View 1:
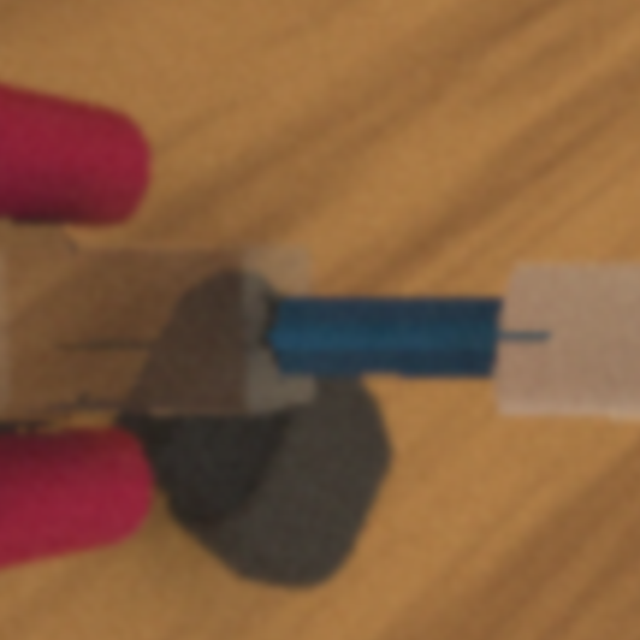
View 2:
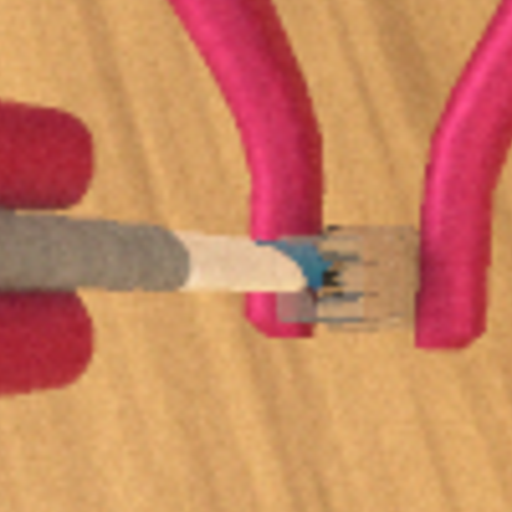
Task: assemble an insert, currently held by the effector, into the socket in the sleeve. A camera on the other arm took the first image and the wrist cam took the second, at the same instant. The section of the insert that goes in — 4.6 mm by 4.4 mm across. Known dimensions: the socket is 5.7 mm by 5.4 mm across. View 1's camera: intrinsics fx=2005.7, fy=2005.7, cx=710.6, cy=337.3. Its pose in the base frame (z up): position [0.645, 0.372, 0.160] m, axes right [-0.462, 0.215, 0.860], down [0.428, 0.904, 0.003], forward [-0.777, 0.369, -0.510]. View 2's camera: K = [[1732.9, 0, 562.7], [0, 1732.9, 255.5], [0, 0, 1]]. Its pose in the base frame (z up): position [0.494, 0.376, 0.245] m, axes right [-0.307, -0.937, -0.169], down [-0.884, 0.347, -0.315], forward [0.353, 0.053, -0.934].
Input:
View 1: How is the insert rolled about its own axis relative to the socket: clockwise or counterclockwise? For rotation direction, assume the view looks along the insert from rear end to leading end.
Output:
clockwise

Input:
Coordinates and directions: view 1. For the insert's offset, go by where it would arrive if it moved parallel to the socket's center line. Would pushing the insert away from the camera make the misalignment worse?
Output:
No

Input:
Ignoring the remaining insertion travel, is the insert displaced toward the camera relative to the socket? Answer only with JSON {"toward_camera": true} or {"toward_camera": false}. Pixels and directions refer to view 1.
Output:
{"toward_camera": true}
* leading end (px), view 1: (285, 337)
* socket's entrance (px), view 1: (279, 327)
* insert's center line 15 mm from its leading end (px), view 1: (528, 338)
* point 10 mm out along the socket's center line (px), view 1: (439, 327)
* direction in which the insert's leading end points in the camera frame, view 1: [-0.97, 0.00, 0.24]
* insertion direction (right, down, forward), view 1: [-0.98, 0.00, 0.22]
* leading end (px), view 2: (312, 267)
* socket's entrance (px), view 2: (320, 278)
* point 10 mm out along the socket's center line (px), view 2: (286, 279)
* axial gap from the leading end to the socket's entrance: 0.9 mm
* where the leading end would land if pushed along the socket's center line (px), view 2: (315, 267)
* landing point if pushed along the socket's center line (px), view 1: (271, 337)

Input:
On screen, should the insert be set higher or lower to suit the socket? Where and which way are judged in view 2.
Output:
lower

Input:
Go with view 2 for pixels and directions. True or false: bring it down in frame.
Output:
True
